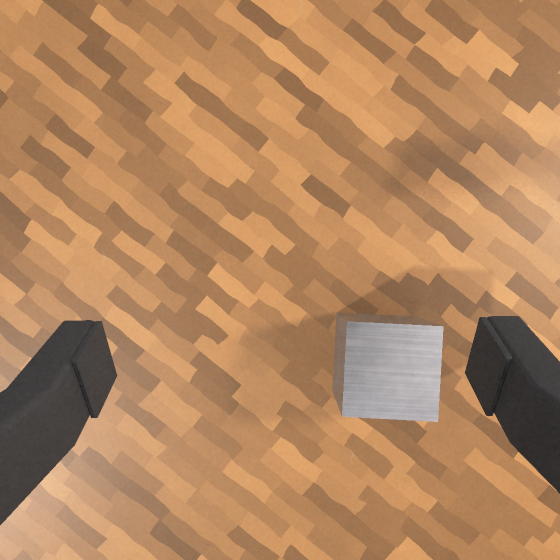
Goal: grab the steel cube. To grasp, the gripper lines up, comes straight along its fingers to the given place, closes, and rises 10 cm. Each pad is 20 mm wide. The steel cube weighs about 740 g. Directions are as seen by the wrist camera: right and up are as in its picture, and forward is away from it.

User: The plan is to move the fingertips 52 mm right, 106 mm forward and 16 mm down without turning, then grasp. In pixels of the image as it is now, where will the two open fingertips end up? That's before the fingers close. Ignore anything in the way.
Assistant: (287, 347) and (482, 345)

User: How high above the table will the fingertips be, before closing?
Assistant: 23 mm

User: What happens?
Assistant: It's held firmly, and lifts cleanly.
